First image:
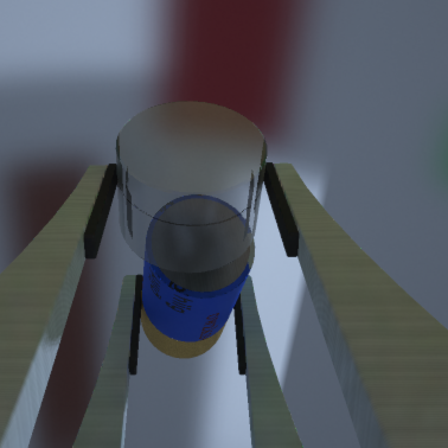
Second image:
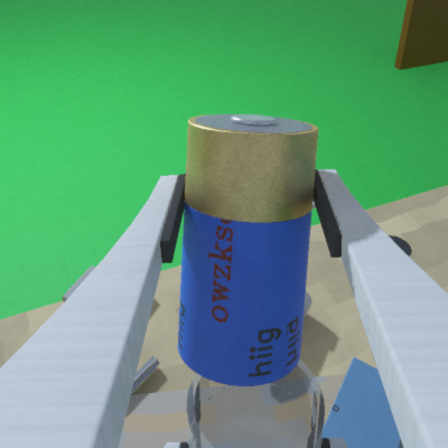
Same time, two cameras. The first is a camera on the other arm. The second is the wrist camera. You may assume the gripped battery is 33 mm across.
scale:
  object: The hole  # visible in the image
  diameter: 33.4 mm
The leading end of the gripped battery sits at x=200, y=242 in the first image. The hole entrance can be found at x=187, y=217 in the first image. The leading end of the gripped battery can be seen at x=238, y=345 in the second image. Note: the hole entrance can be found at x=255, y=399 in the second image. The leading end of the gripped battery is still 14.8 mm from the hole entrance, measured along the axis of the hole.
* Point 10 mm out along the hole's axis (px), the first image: x=186, y=242
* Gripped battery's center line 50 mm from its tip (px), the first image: x=185, y=302
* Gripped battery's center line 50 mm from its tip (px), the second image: x=250, y=164
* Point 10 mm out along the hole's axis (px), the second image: x=255, y=373
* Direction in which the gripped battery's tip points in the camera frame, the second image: [-0.06, 0.99, 0.12]
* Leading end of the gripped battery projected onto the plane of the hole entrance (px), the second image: x=238, y=384
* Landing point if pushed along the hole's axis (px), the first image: x=203, y=206
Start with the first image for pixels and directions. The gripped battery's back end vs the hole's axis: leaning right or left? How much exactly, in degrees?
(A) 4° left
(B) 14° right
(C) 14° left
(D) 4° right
A
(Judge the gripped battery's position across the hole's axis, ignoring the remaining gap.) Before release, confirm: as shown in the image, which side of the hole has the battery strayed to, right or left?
Right
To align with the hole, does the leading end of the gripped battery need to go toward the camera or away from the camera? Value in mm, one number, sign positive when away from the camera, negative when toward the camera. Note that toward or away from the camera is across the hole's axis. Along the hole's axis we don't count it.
-4.7
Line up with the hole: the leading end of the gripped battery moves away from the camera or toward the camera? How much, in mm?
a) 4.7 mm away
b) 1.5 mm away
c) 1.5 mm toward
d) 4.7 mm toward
d
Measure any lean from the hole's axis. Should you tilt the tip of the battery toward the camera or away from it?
away
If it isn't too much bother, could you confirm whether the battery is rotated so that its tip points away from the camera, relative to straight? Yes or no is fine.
No
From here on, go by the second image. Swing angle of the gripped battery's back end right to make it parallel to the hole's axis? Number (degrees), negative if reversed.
-3
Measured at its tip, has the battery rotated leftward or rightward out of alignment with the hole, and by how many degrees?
Leftward, 3°
